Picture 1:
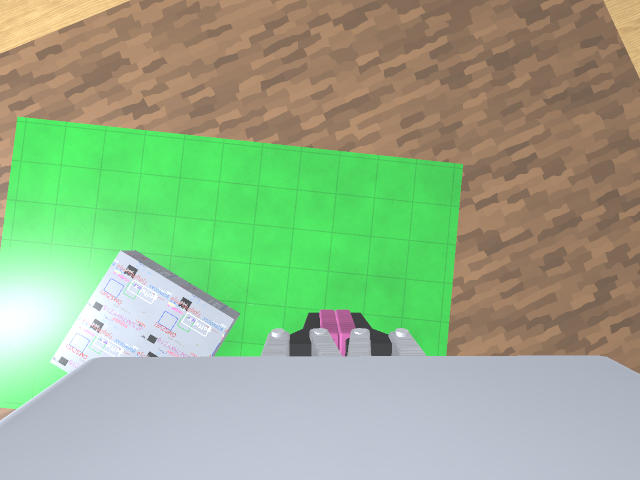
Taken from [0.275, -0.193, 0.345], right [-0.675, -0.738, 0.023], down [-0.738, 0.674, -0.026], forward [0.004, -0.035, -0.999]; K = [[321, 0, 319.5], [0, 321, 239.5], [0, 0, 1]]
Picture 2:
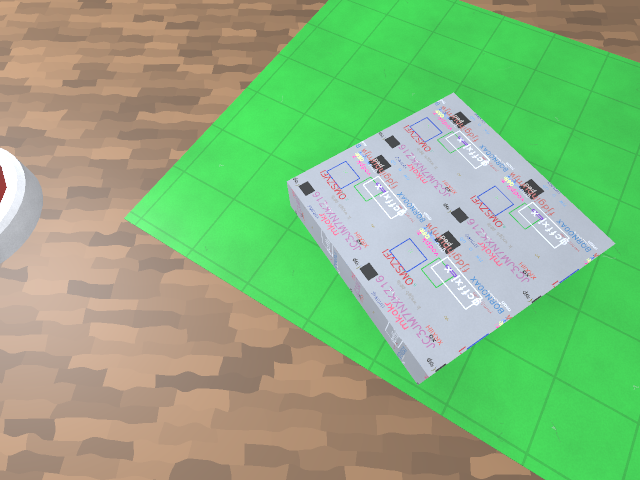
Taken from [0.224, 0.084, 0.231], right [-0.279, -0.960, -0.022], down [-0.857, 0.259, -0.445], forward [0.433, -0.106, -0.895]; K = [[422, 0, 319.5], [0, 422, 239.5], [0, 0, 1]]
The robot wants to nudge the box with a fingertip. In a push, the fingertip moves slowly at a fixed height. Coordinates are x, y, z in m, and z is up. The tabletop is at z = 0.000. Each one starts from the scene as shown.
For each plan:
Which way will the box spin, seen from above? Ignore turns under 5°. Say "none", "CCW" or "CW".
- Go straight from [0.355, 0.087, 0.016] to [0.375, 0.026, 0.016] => CW
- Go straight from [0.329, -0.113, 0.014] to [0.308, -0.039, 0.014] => CW
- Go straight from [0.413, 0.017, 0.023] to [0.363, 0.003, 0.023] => none
